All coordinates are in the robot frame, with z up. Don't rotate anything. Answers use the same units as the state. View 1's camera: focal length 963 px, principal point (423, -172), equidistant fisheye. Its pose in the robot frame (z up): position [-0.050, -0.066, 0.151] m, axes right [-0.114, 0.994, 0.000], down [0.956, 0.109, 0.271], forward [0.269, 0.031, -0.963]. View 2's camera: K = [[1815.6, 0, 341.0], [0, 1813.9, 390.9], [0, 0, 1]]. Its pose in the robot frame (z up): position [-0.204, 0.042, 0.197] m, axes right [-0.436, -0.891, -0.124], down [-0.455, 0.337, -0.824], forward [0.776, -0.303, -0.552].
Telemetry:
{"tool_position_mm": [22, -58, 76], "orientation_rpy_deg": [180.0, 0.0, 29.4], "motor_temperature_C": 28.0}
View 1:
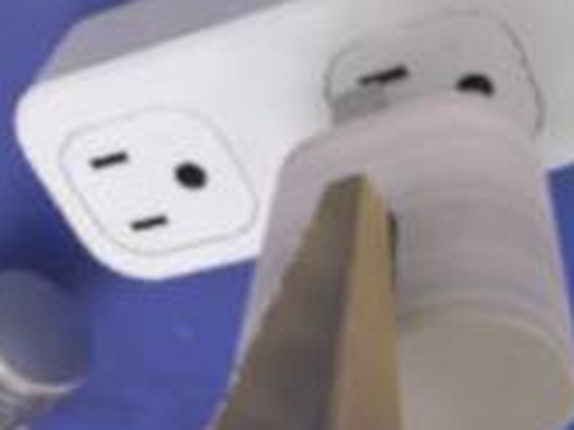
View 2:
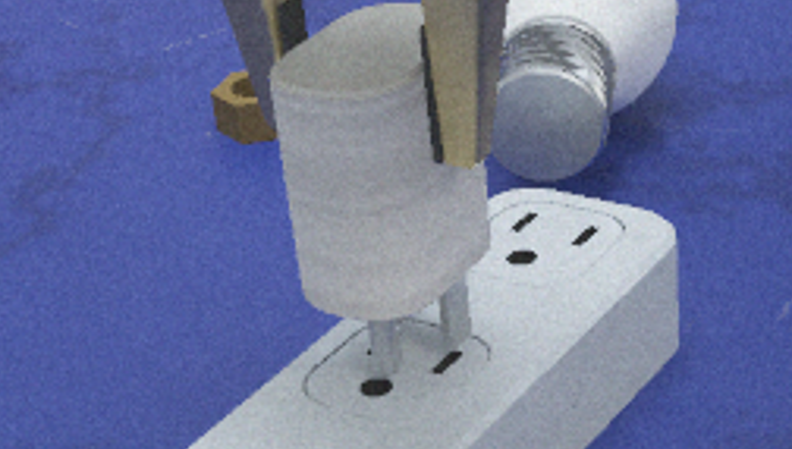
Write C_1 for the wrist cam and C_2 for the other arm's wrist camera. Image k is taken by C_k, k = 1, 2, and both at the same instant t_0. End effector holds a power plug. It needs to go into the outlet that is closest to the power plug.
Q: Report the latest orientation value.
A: [180.0, 0.0, 29.4]
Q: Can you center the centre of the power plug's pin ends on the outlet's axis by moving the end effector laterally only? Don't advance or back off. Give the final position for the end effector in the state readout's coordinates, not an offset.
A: [20, -55, 76]
